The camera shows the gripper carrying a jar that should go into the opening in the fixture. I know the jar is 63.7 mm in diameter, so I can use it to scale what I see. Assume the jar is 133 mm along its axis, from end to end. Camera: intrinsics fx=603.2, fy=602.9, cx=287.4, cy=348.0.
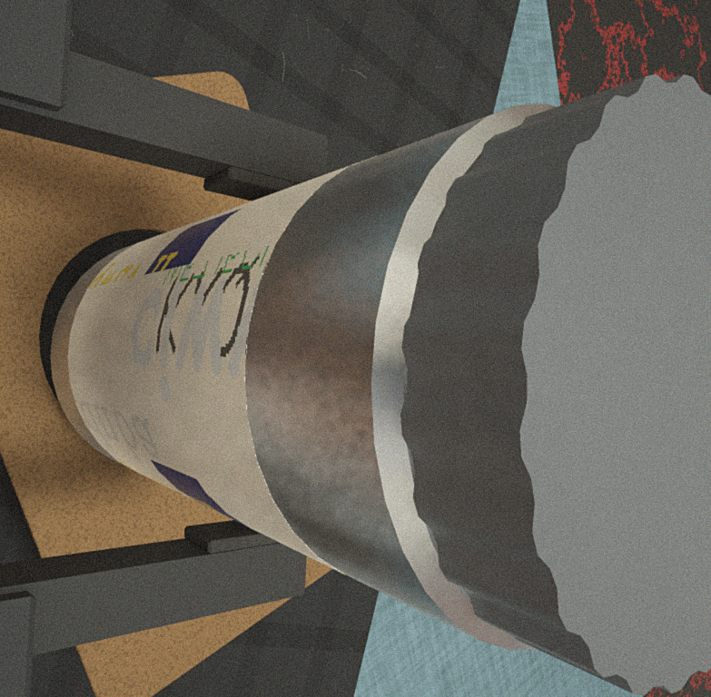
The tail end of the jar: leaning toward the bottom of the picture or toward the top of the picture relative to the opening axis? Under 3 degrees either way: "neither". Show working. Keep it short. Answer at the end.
Leading end at [166, 355]
50 mm back along its center line: [260, 360]
If it were straight, that would be at [260, 360]
The difference has a component of 0.0 px toward the top of the picture
At about 4.65 px/mm, that's 0.0 / 4.65 = 0.0 mm
Its tail end leans asin(0.0 / 50) = 0° that way
So: neither
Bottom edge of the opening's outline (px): [152, 448]
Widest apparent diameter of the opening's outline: 220 px
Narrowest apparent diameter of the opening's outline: 208 px
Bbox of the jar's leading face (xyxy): [57, 250, 255, 460]
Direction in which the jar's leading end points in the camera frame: [-0.57, -0.01, 0.82]
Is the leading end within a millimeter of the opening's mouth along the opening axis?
No
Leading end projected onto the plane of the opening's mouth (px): [154, 355]
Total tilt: 0 degrees
